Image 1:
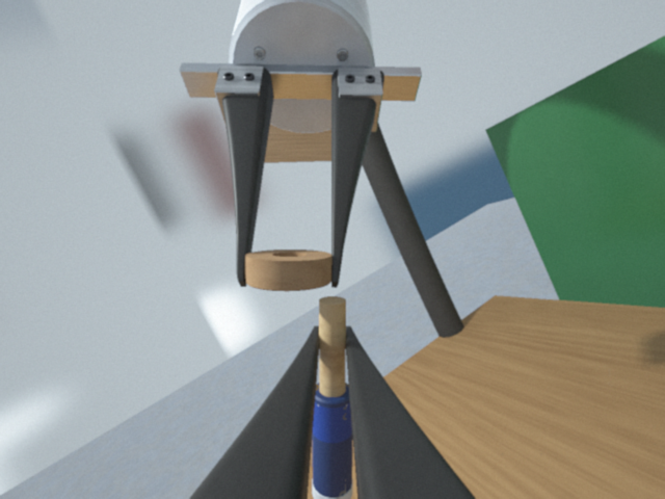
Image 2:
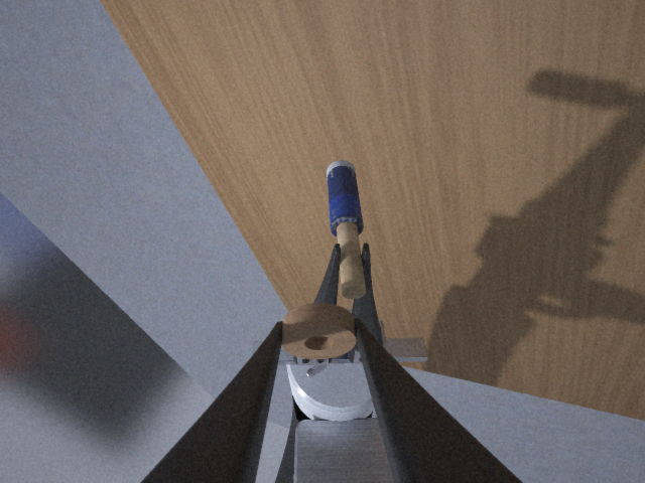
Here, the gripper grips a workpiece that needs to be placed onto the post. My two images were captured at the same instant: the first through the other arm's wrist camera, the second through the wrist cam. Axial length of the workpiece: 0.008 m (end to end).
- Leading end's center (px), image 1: (289, 281)
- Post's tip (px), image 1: (332, 300)
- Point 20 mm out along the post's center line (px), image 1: (332, 238)
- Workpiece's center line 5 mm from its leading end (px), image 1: (289, 264)
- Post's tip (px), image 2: (353, 292)
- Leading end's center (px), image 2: (318, 322)
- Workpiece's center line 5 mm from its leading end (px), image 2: (318, 334)
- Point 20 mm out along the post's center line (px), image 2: (359, 346)
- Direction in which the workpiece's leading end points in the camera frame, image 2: [-0.04, -0.73, 0.69]
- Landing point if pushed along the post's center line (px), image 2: (317, 302)
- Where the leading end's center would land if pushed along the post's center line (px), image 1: (290, 306)
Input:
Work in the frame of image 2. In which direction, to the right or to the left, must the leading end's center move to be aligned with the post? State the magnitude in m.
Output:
Right, 0.0134 m
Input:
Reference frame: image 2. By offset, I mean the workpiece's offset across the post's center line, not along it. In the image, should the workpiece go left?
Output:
No
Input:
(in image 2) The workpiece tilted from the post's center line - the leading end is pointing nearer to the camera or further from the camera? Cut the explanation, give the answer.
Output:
Further
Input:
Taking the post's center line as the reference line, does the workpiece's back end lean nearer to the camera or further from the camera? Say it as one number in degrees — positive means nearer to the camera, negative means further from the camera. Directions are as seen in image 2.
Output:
2
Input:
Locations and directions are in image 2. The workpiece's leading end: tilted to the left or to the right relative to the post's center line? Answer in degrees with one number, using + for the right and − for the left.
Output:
-1
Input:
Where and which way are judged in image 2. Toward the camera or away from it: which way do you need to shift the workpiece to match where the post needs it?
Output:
Toward
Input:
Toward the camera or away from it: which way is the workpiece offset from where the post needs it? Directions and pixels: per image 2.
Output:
Away
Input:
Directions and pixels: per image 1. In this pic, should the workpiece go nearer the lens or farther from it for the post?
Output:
Farther
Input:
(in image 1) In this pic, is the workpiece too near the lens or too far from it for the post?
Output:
Too near
